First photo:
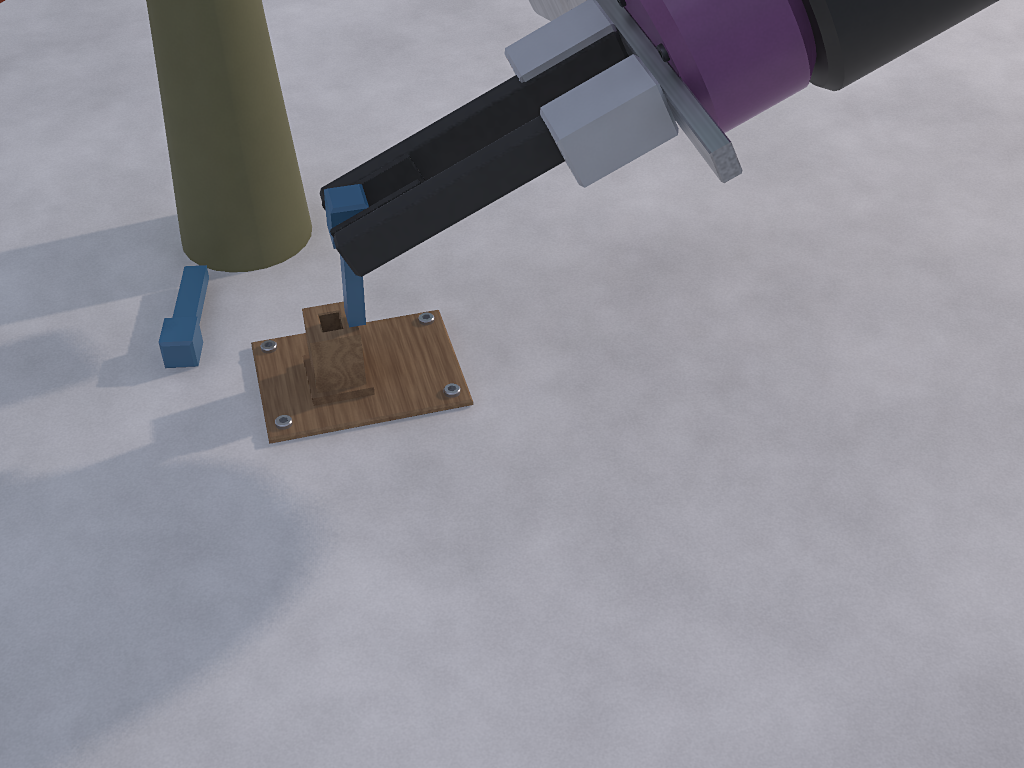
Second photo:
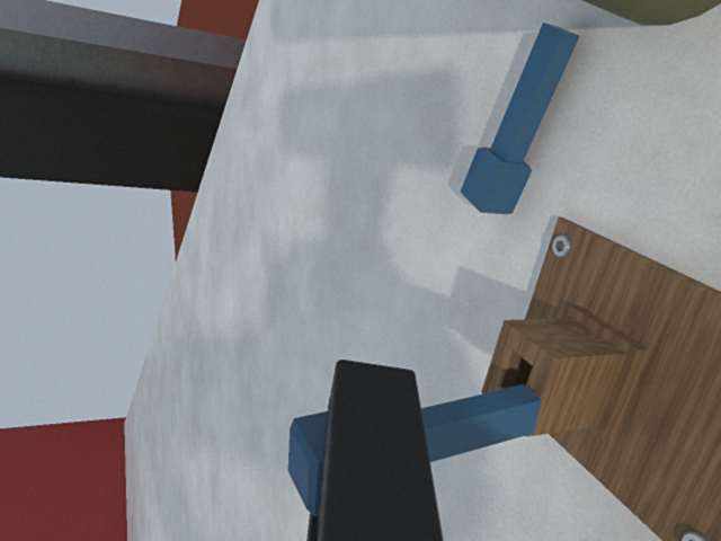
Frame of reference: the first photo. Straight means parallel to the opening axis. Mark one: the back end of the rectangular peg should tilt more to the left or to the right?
left

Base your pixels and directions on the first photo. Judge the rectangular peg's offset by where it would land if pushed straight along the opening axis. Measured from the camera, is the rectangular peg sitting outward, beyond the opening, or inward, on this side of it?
Inward

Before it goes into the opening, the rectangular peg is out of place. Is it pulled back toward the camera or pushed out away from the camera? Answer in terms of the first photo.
Pulled back

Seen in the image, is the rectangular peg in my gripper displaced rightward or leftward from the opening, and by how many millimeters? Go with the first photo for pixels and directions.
Rightward, 7.6 mm

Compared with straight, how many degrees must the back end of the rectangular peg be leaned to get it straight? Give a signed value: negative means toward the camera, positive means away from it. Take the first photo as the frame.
+6°
